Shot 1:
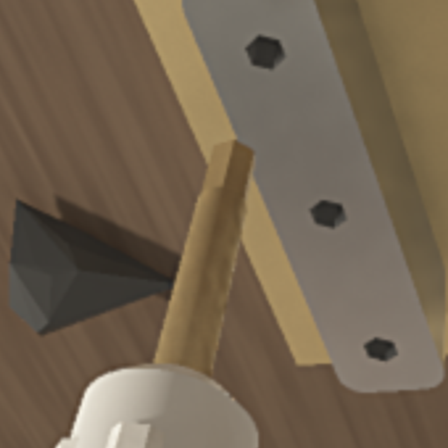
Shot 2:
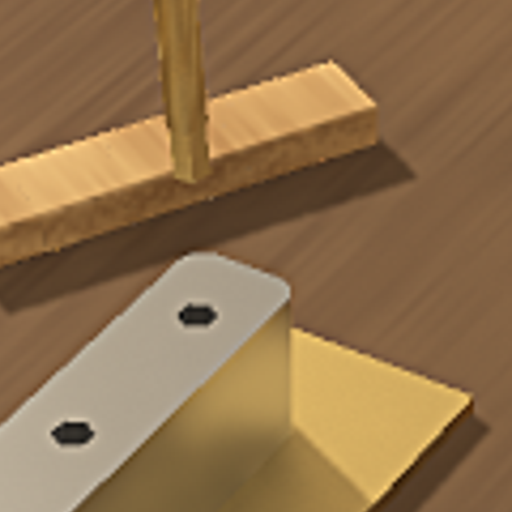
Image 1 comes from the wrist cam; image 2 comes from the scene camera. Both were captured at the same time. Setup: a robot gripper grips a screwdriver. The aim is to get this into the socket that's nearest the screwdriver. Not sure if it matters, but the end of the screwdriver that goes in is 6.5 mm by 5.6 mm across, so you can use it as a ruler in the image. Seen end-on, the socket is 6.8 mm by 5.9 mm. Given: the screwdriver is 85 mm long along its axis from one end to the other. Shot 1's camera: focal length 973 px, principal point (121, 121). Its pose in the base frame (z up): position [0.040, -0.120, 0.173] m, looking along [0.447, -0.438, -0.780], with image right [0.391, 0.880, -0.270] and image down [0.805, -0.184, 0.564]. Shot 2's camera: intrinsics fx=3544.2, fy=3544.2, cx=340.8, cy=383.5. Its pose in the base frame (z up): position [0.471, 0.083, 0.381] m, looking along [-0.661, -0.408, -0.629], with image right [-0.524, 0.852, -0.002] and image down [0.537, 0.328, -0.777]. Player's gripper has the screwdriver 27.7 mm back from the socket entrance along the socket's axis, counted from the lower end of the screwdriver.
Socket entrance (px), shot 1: (265, 52)
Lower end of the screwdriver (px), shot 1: (234, 155)
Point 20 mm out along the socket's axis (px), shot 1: (244, 123)
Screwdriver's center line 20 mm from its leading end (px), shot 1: (208, 261)
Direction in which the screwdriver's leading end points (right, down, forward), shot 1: [0.24, -0.62, 0.74]
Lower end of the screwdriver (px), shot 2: (191, 171)
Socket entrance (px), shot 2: (197, 315)
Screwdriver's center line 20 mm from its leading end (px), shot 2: (181, 66)
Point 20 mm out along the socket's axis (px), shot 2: (193, 212)
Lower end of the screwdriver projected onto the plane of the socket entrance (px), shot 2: (196, 315)
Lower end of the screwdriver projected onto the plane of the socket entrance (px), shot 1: (265, 52)
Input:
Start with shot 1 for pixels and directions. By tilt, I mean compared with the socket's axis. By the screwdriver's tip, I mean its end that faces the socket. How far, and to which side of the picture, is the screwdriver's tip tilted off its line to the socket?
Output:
2° to the left
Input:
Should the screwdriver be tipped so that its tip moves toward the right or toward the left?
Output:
Its tip should move toward the right.
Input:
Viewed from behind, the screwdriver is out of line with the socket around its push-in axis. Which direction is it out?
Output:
Clockwise
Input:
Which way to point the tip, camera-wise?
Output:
Away from the camera.
